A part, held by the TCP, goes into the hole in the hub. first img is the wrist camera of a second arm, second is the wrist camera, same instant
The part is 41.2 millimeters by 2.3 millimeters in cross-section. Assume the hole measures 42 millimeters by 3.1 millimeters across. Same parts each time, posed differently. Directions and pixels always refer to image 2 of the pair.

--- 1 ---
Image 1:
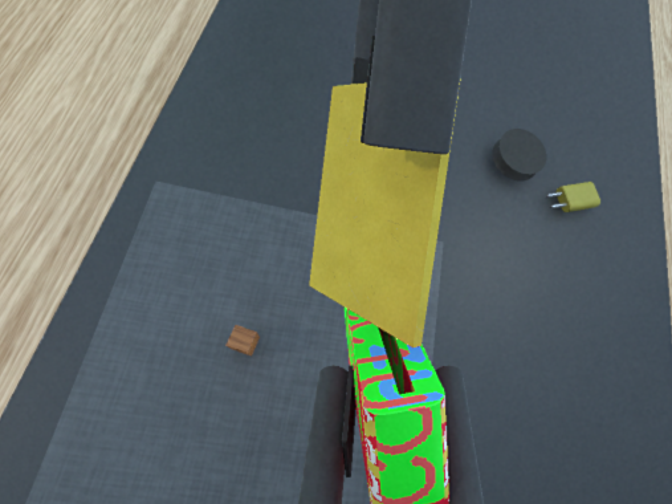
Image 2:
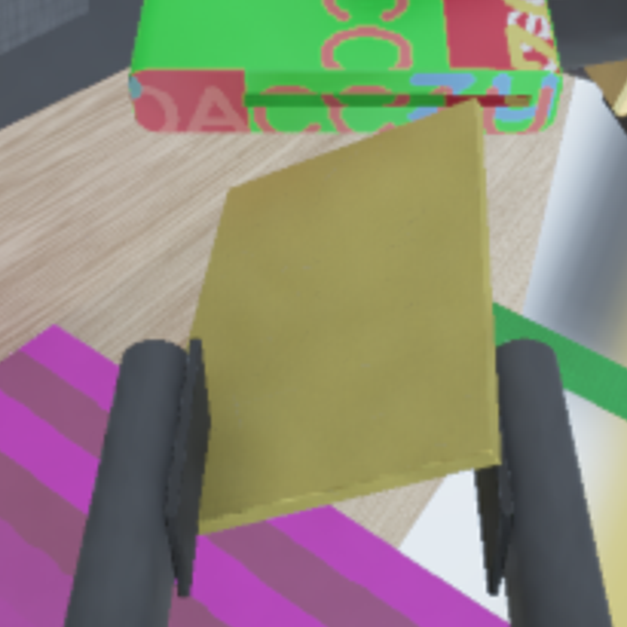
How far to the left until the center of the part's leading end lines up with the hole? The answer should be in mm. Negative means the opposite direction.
-5.5

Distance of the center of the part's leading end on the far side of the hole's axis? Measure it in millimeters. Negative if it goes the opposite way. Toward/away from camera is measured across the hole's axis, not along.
5.9

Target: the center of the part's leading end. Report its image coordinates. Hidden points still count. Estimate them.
[350, 149]

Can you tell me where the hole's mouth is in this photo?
[387, 100]

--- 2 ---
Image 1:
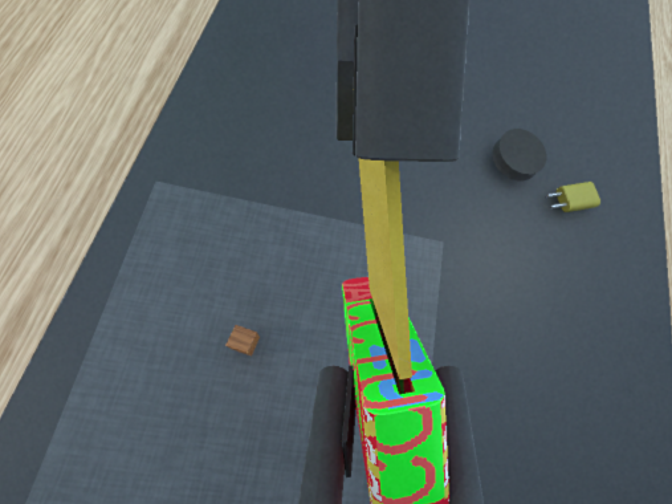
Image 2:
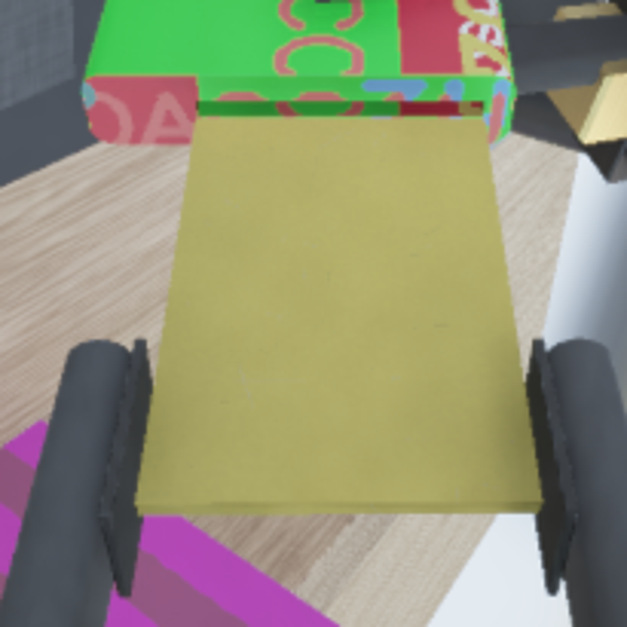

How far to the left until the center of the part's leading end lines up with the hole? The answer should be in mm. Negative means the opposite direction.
0.0

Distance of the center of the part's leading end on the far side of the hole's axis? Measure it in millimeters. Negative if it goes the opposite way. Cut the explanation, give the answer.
0.0

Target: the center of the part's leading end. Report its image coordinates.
[340, 121]

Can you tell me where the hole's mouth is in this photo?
[340, 108]

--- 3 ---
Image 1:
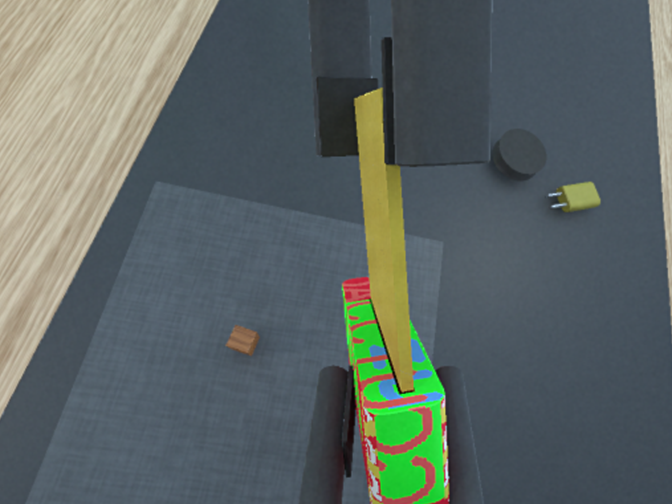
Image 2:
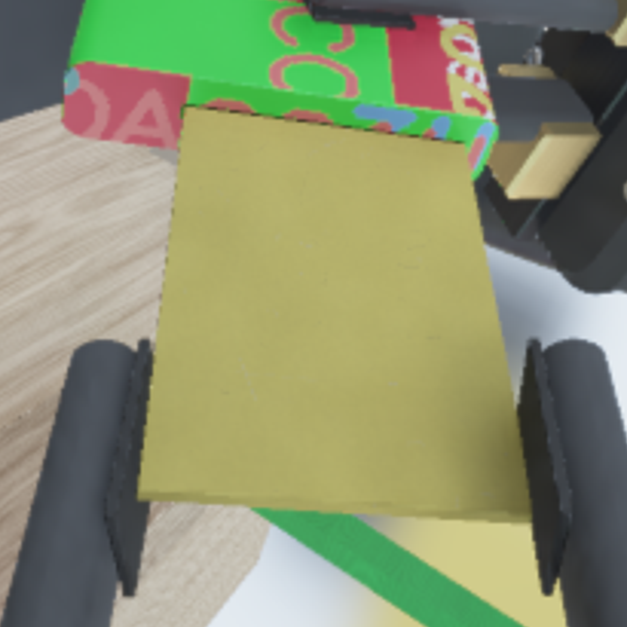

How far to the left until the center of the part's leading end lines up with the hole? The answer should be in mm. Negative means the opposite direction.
0.2

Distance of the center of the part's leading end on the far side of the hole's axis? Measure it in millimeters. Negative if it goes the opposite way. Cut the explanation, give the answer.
-0.1

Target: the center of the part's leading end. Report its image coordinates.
[327, 130]

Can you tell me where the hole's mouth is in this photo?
[325, 130]

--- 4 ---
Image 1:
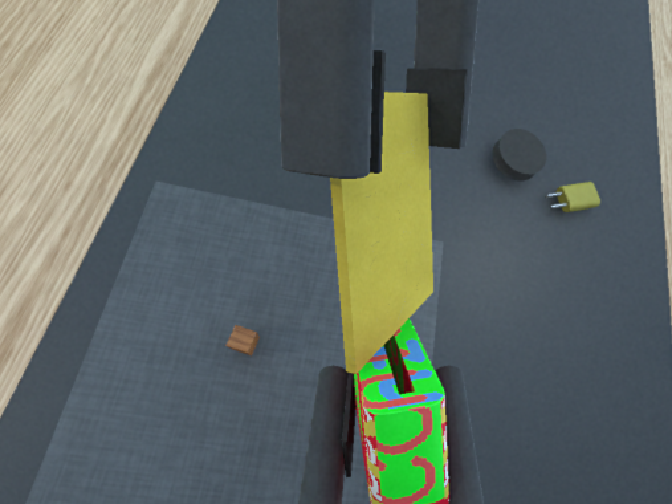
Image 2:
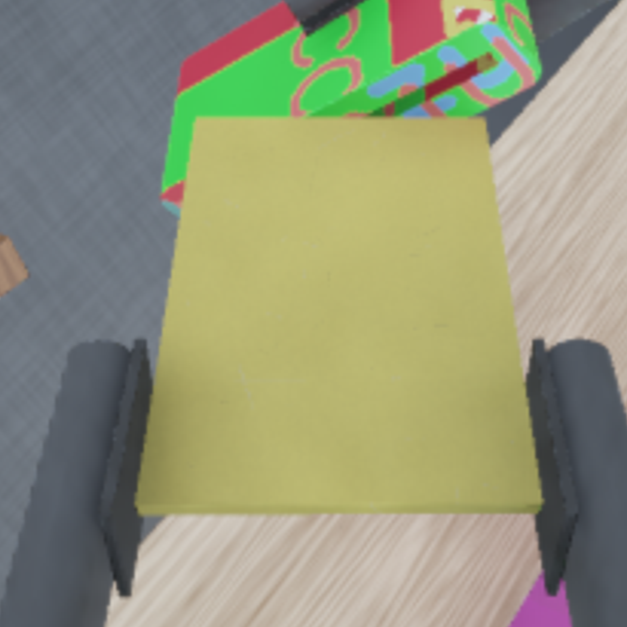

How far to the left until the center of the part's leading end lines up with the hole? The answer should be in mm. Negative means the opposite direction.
-4.3

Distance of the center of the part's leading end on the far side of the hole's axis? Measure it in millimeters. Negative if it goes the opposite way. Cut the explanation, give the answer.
-0.7

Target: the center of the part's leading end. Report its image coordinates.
[340, 121]

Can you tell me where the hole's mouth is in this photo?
[370, 121]
